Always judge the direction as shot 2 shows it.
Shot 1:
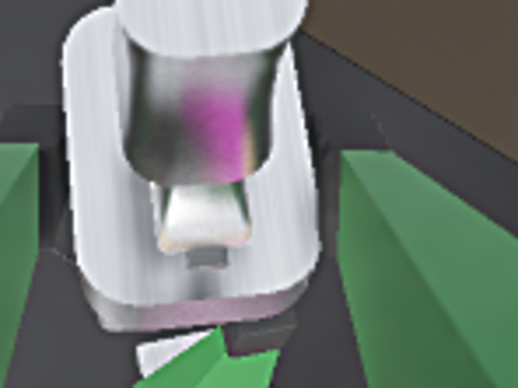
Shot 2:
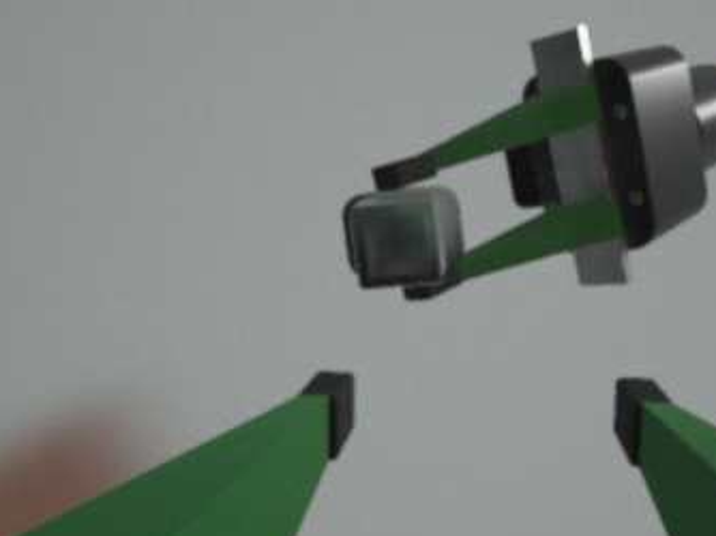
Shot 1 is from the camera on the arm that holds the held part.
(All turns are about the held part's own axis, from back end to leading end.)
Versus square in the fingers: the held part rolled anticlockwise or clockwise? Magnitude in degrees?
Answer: clockwise, 8°
